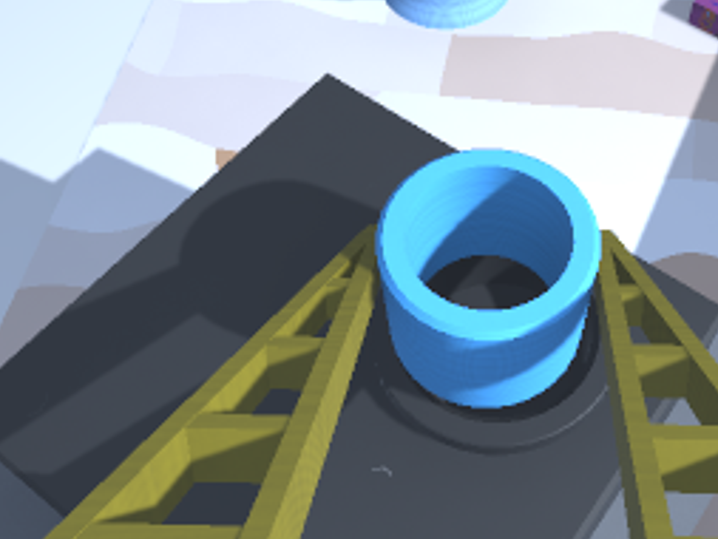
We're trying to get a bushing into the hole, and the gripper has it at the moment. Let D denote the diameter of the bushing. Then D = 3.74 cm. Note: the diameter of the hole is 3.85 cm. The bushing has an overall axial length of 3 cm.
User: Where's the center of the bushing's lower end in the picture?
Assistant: x=486, y=316
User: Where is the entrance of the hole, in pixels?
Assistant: x=497, y=323
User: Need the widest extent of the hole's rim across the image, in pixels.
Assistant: 191 px
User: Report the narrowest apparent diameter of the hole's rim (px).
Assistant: 172 px
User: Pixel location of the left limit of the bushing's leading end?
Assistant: x=390, y=315
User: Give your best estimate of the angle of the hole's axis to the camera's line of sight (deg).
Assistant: 26 degrees
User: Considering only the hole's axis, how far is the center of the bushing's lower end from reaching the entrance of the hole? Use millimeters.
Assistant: 5.0 mm
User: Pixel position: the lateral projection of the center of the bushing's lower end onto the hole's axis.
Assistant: x=497, y=312
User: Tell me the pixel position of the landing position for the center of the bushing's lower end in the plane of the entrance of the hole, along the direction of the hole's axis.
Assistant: x=486, y=327
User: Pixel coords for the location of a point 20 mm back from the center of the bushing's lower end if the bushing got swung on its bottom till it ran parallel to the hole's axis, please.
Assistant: x=485, y=265
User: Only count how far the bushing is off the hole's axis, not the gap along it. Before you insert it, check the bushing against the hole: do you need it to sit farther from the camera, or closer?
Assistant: Farther
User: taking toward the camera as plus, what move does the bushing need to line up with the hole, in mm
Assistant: -1.0 mm
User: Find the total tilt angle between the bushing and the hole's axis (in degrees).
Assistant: 1 degree
